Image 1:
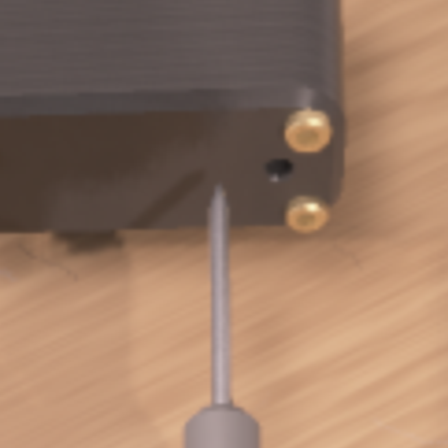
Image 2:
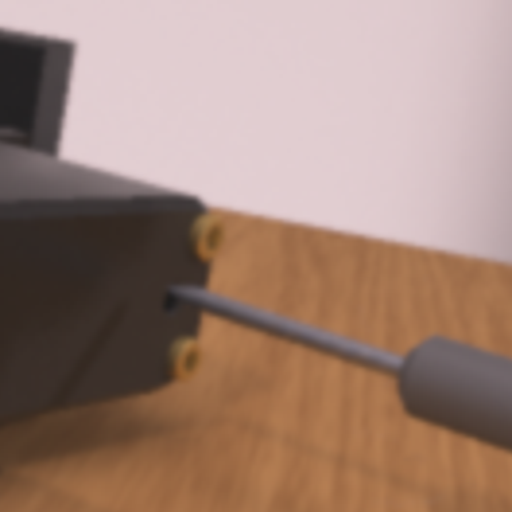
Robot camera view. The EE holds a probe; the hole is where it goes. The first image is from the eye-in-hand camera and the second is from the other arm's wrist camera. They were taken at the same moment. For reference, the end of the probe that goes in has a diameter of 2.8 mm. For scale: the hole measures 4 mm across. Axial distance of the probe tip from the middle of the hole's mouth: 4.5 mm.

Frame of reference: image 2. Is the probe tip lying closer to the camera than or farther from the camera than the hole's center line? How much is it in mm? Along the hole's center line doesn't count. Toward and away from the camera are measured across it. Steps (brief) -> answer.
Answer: Image 2: leading end at (168, 289), hole at (174, 298)
Image 1: leading end at (219, 184), hole at (279, 170)
Let g be the gap along the axis, d the offset away from image 2's camera, and s the offset downward in image 2
s ≈ -0.9 mm
In image 2 it looks -1.1 mm out along the axis: 0.84 g + 0.54 d = -1.1
In image 1 it looks -8.6 mm across the axis (right is positive): 0.97 d - 0.23 s = -8.6
Solving: g = 4.5 mm, d = -9.1 mm
Answer: Closer, 9.1 mm
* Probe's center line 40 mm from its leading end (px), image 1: (222, 441)
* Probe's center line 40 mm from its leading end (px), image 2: (439, 381)
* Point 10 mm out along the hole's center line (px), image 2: (234, 318)
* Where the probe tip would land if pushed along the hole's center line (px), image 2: (141, 280)
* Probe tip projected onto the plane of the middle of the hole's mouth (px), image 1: (219, 157)
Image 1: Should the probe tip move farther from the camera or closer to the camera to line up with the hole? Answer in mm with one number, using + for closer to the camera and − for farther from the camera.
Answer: -2.8
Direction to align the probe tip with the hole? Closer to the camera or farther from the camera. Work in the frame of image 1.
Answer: Farther
